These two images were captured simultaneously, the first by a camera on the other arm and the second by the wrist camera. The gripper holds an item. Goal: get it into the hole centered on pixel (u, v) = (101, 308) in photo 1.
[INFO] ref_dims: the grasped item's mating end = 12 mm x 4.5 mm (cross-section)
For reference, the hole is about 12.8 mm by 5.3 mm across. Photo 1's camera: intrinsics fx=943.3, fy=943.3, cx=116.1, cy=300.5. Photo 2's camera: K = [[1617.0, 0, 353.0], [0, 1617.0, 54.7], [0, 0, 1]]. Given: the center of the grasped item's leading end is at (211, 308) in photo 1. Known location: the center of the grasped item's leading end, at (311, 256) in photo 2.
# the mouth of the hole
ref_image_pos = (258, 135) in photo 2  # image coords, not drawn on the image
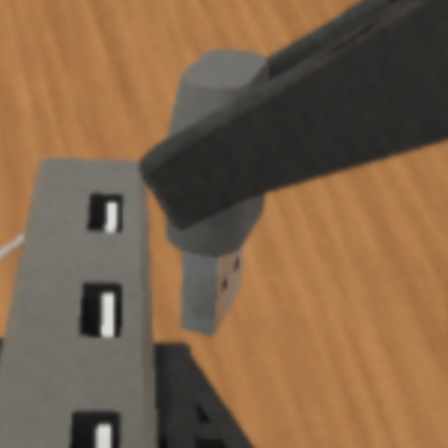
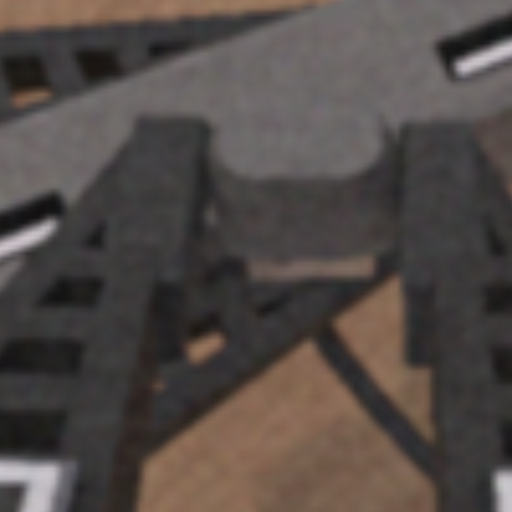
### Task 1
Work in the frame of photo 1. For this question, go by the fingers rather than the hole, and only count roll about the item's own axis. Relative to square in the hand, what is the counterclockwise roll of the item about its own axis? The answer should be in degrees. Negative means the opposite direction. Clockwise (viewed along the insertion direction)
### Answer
3
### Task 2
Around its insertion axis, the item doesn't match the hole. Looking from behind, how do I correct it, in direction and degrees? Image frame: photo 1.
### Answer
Counter-clockwise by 21°
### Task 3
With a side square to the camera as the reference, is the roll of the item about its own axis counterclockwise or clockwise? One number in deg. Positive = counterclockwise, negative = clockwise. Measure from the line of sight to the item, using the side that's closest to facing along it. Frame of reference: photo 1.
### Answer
-15
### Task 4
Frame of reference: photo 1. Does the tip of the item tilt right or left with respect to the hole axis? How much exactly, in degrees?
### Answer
right, 2°
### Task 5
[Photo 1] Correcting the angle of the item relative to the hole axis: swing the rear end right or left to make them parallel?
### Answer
right
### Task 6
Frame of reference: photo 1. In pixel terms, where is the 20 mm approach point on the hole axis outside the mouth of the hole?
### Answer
(104, 163)
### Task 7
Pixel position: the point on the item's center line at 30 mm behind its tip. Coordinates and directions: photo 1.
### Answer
(224, 79)
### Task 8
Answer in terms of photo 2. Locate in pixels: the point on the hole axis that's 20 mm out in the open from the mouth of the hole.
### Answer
(248, 57)
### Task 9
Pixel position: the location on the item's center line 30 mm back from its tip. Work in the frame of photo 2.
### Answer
(301, 140)
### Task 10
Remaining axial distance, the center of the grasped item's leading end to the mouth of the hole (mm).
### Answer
0.4 mm
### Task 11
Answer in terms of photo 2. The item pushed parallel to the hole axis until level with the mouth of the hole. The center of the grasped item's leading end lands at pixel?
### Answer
(311, 257)
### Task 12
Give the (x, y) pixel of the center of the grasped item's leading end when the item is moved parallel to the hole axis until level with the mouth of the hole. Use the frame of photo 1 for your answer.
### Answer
(211, 311)
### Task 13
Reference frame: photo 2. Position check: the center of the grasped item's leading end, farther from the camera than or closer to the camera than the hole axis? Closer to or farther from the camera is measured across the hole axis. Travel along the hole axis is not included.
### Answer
closer
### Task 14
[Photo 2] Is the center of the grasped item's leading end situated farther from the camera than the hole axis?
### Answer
no
